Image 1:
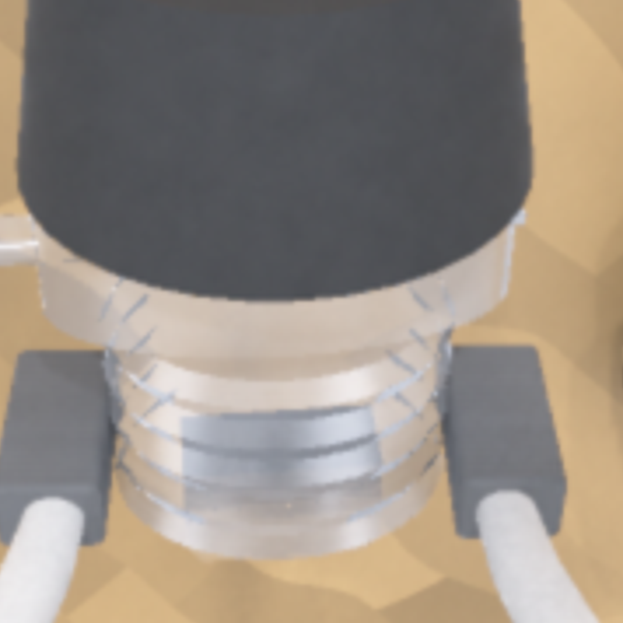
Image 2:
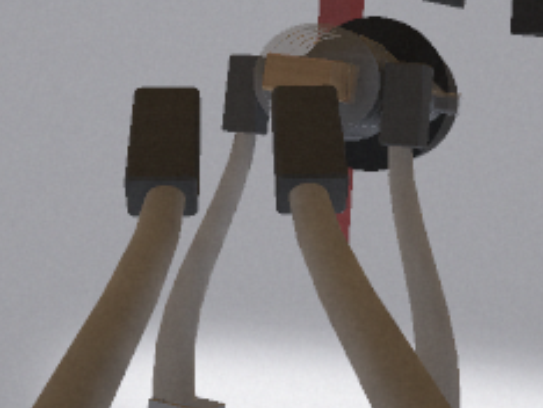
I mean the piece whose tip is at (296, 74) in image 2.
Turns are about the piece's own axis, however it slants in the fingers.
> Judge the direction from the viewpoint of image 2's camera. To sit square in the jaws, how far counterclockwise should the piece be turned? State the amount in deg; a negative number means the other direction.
4
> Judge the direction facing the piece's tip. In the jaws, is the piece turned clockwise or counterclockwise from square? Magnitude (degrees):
Clockwise, 4 deg
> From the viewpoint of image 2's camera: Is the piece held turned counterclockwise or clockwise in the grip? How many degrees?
Clockwise, 4 deg
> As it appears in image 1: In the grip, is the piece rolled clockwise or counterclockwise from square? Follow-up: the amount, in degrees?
Counterclockwise, 4 deg
